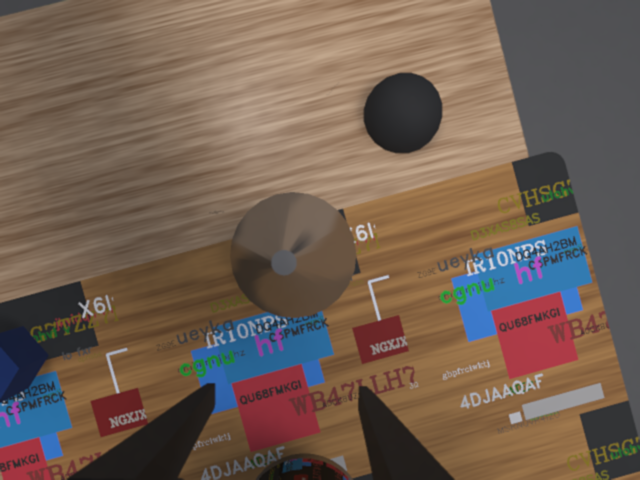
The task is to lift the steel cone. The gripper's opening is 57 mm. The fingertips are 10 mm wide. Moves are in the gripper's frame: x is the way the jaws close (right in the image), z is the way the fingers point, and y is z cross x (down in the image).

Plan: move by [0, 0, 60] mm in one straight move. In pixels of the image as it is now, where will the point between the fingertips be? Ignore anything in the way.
[295, 347]

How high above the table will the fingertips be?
19 mm

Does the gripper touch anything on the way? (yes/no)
no

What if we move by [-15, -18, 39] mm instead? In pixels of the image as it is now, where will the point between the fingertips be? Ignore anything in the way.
[264, 326]

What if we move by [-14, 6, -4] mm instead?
[248, 415]

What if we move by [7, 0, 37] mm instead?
[306, 362]
